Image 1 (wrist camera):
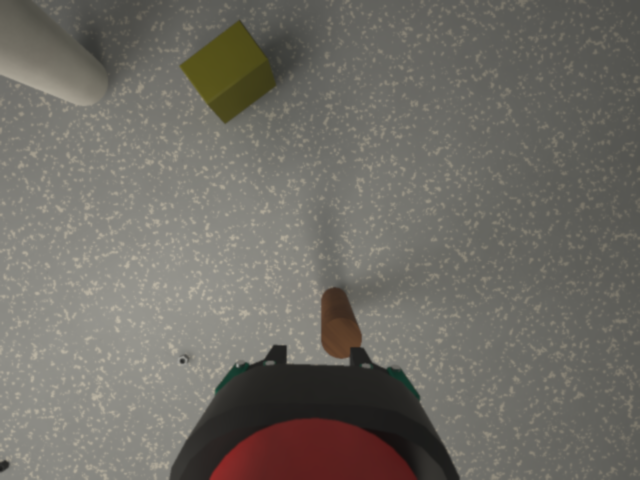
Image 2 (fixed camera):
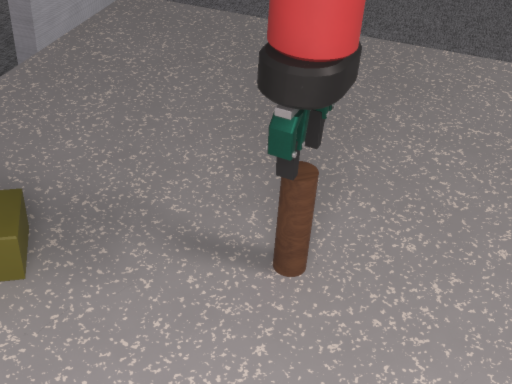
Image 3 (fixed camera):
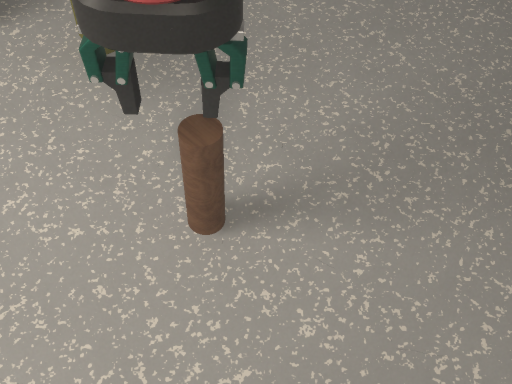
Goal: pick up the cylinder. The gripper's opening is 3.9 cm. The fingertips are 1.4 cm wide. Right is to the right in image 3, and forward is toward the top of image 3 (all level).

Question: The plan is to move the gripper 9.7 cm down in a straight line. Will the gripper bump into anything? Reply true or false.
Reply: true
